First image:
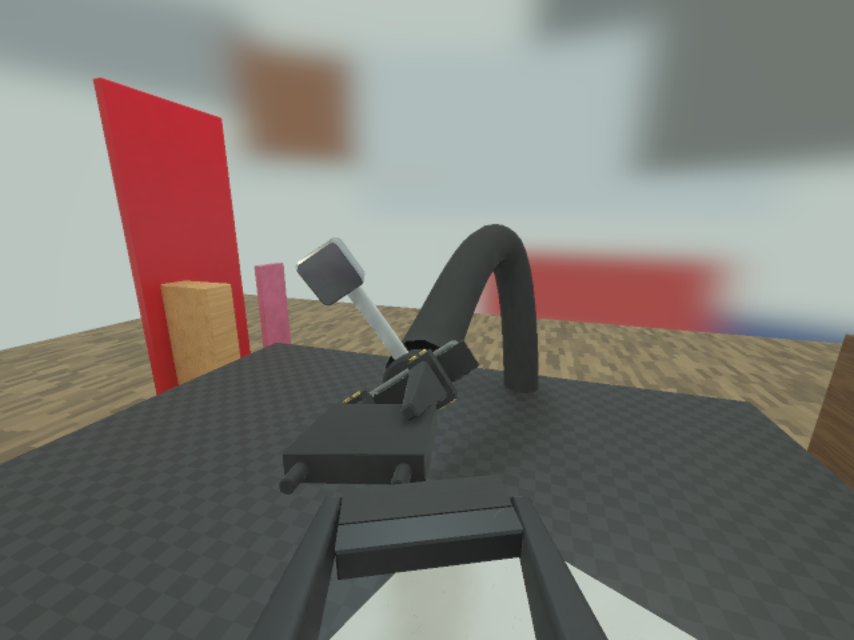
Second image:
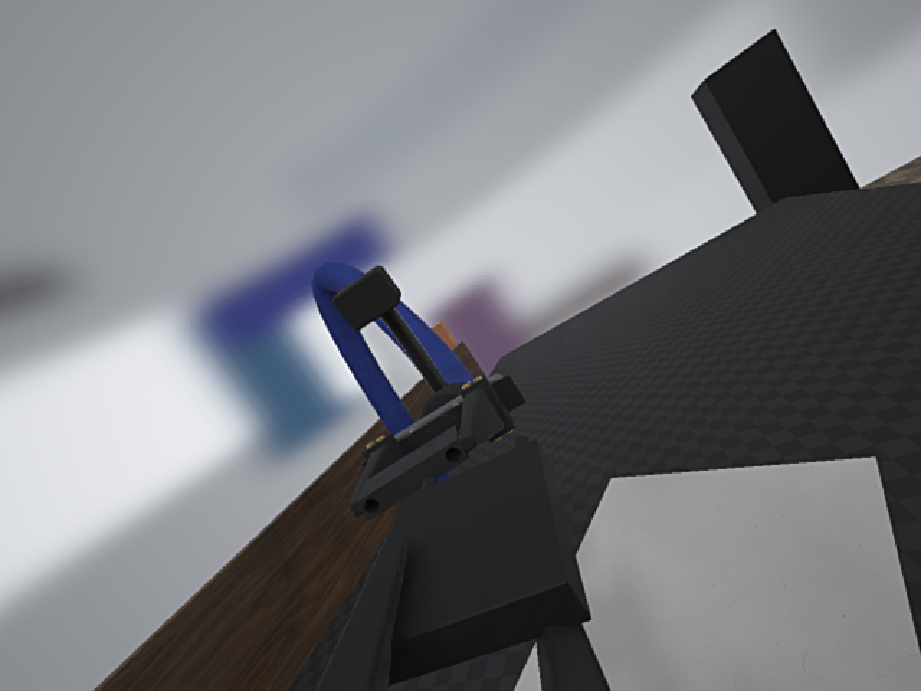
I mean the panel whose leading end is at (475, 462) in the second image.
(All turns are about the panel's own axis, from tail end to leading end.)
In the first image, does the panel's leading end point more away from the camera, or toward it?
toward

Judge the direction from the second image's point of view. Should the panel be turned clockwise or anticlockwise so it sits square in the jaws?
clockwise

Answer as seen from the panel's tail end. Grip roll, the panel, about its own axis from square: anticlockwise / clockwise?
anticlockwise

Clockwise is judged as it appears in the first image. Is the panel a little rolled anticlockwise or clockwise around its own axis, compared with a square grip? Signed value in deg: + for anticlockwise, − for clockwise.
-30
